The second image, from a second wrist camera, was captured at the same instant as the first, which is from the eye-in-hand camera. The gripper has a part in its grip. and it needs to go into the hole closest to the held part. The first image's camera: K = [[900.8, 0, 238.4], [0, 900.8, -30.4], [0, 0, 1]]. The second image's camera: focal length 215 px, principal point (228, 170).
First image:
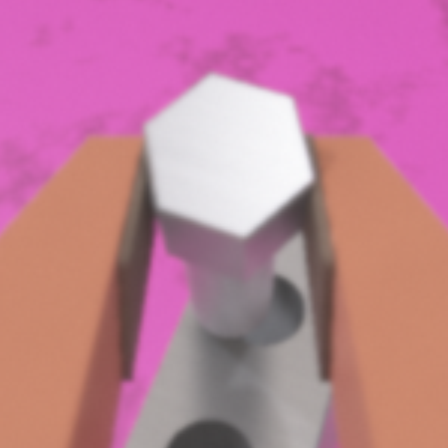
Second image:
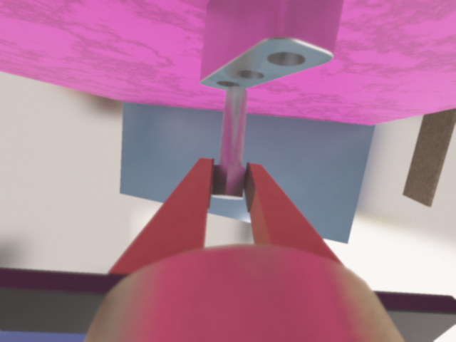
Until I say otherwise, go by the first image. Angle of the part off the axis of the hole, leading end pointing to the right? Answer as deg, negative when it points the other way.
0
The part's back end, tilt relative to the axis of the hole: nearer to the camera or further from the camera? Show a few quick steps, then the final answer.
If it were straight, the part would be seen about 34° from end-on
It's seen about 13° from end-on
Its back end leans 34 - 13 = 21° nearer to the camera, so its leading end points further from the camera
Answer: Nearer
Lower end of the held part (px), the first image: (230, 294)
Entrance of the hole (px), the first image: (264, 307)
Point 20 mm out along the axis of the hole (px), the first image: (266, 241)
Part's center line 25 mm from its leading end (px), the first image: (229, 257)
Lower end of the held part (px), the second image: (236, 92)
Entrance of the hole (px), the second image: (228, 84)
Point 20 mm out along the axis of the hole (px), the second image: (224, 115)
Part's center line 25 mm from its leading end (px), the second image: (233, 127)
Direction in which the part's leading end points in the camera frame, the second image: [0.09, -0.98, 0.19]
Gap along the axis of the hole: 4.6 mm
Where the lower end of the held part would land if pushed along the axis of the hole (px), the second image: (237, 85)
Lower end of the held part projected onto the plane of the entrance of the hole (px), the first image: (230, 309)
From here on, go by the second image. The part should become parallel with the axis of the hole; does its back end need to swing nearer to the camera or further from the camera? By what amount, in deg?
20° further
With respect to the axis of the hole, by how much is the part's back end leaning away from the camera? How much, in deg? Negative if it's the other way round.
-20
